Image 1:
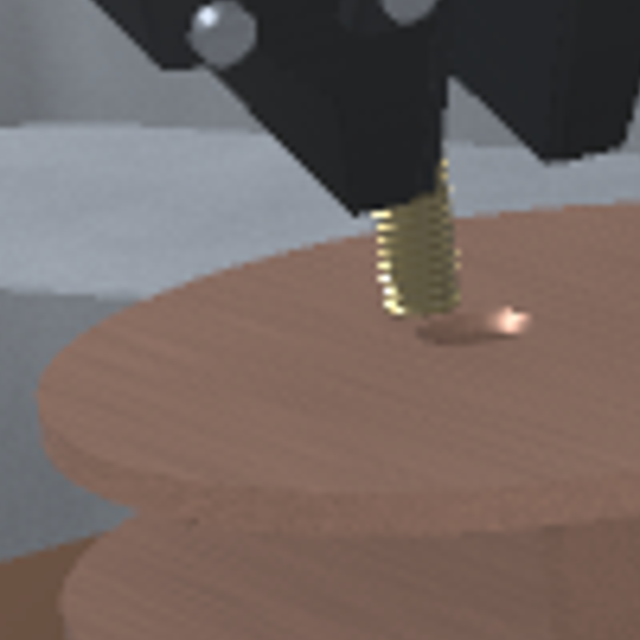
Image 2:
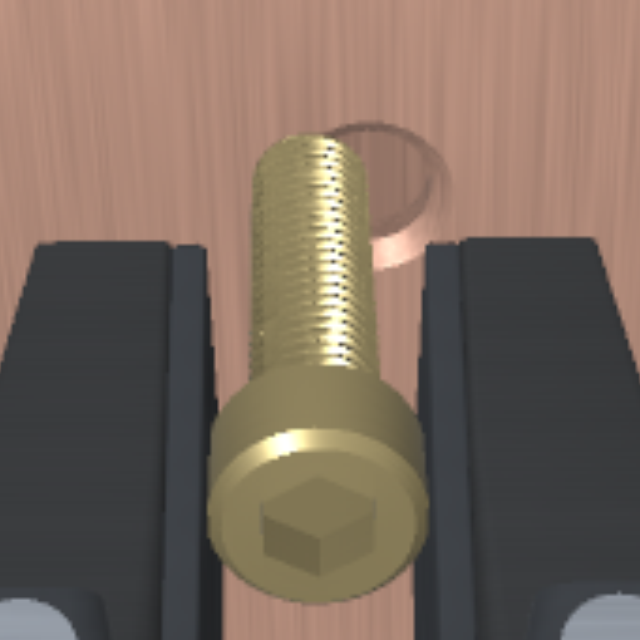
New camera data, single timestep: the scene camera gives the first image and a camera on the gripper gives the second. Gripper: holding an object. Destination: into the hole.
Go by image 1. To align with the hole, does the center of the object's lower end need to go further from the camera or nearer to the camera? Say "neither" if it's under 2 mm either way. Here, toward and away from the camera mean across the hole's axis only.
neither
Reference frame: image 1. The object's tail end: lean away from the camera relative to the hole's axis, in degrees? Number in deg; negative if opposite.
1
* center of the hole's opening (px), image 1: [474, 327]
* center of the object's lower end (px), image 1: [423, 307]
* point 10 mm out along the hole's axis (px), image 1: [461, 199]
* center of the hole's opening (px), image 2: [368, 197]
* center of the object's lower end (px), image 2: [309, 181]
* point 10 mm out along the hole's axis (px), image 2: [372, 304]
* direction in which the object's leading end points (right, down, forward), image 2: [-0.01, -0.60, 0.80]
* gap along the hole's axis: 2 mm
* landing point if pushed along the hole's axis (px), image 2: [309, 162]
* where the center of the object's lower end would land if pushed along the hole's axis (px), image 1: [425, 332]
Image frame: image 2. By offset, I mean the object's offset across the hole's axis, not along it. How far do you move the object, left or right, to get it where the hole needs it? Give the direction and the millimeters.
3 mm right
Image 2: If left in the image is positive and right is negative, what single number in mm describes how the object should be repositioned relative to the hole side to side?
-3 mm
